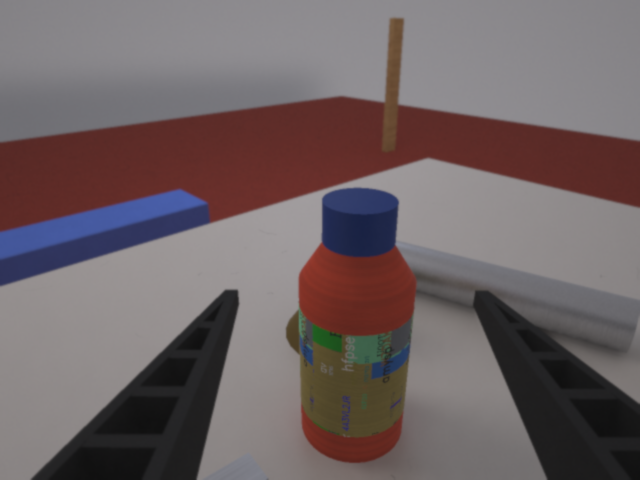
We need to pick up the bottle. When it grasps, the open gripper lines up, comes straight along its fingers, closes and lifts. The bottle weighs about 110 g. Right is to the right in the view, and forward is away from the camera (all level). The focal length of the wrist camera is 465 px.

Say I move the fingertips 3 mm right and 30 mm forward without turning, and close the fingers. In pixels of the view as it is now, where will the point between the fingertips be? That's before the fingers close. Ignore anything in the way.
(358, 251)

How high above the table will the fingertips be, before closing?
93 mm

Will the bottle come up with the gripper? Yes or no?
No

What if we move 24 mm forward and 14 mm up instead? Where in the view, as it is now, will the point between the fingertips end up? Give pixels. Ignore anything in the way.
(352, 222)

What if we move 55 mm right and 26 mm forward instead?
(509, 257)
